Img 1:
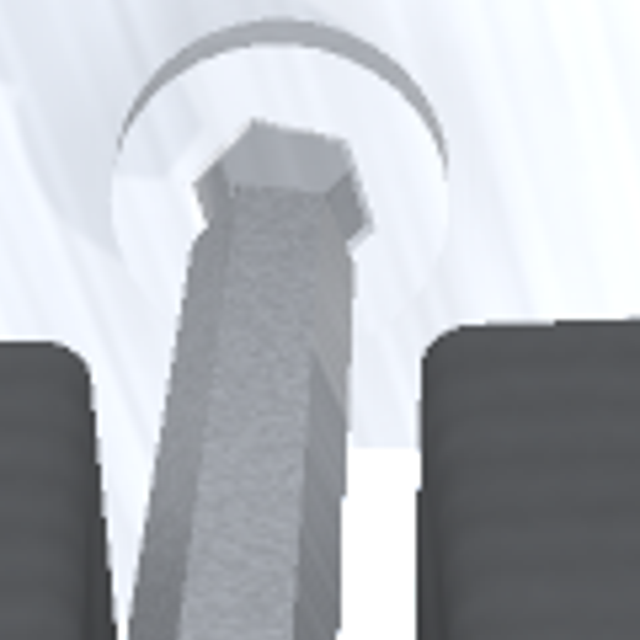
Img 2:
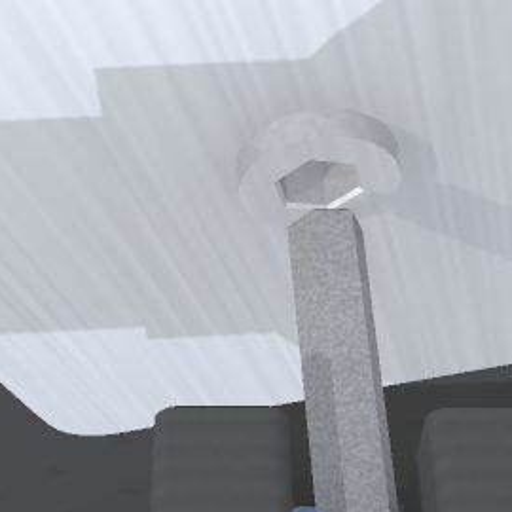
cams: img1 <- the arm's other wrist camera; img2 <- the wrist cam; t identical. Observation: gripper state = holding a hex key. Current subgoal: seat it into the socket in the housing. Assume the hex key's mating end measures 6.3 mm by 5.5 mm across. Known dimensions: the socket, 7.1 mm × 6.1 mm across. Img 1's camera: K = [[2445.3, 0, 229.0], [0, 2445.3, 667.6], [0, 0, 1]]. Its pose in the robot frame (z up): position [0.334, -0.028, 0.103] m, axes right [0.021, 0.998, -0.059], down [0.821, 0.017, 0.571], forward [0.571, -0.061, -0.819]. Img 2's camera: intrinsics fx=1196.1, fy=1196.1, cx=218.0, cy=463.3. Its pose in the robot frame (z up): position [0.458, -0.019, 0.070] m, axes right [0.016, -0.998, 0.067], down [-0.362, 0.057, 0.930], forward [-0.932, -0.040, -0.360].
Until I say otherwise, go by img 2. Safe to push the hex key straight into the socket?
No. Turn the hex key 6 degrees clockwise, as seen from its tail end. Then push it straight in.
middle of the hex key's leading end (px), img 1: x=273, y=249
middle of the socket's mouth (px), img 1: x=279, y=208
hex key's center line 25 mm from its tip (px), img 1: x=236, y=607
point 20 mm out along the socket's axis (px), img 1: x=253, y=460
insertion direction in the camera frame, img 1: [0.06, -0.57, 0.82]
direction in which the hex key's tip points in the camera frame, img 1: [0.06, -0.57, 0.82]
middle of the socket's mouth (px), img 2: x=319, y=186
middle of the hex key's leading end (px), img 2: x=324, y=224
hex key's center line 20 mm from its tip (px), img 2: x=350, y=451
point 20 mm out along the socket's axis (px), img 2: x=344, y=407
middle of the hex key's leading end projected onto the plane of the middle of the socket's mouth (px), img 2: x=320, y=186
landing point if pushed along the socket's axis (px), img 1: x=277, y=209
